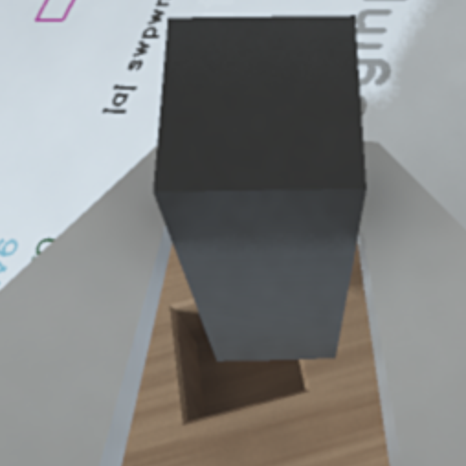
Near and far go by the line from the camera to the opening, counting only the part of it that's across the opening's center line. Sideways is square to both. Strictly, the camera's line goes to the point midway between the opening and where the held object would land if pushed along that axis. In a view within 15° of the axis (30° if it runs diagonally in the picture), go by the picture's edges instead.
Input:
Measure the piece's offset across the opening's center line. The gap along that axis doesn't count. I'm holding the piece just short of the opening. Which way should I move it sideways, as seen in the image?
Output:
Left.

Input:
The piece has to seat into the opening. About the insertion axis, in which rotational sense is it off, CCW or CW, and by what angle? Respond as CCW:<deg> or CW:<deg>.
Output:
CW:12

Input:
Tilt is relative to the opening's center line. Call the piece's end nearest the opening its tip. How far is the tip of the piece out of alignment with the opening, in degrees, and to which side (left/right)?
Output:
4 degrees, left

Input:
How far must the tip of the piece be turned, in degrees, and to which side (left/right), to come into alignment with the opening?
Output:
4 degrees, right

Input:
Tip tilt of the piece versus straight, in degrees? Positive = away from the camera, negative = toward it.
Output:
+11°
